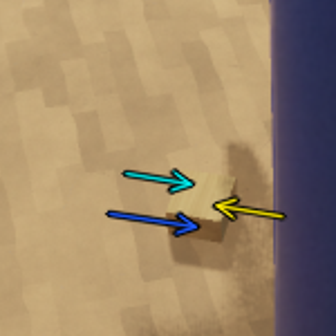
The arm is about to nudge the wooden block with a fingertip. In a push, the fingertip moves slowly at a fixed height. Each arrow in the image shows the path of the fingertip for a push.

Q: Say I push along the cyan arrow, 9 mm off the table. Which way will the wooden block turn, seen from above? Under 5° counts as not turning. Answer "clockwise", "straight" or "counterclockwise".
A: clockwise

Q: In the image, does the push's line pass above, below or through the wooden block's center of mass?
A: Above it

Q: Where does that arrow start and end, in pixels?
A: From [125, 173] to [190, 184]
